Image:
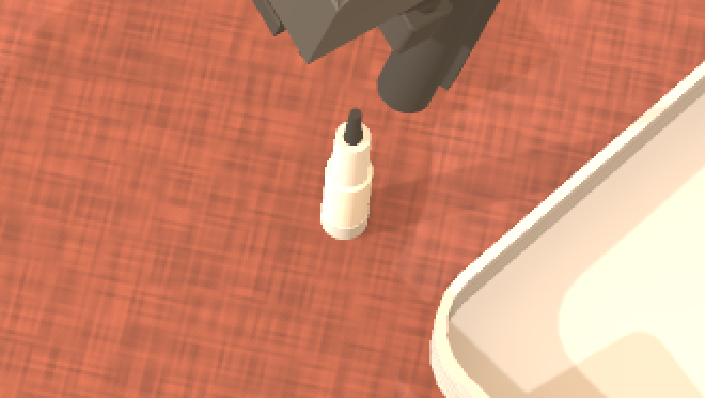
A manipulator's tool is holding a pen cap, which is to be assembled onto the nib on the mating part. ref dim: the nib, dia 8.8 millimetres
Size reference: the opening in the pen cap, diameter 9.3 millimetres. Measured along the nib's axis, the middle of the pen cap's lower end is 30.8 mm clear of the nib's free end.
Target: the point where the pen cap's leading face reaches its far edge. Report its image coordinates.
(405, 66)
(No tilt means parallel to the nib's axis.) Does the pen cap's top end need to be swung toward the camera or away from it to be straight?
The top end needs to be swung toward the camera.
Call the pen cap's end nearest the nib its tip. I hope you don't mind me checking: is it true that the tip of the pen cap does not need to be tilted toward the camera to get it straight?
Yes
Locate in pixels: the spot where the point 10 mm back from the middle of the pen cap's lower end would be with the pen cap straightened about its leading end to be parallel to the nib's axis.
(407, 66)
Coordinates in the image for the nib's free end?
(355, 113)
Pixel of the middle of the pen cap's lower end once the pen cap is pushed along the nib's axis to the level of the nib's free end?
(394, 157)
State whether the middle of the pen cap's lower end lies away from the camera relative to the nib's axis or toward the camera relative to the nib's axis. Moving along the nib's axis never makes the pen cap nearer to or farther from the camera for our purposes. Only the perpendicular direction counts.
toward
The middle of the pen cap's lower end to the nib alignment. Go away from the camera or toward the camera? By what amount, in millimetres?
9 mm away
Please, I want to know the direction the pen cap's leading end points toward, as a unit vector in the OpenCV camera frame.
[-0.23, 0.44, 0.87]
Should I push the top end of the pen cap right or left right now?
Left
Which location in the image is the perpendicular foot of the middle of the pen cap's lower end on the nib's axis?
(363, 44)
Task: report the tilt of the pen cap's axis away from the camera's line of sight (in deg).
38.4
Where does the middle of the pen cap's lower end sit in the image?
(403, 89)
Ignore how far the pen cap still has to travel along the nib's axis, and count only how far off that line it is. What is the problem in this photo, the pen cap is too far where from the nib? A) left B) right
B
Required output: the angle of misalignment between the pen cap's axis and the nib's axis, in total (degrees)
14.8
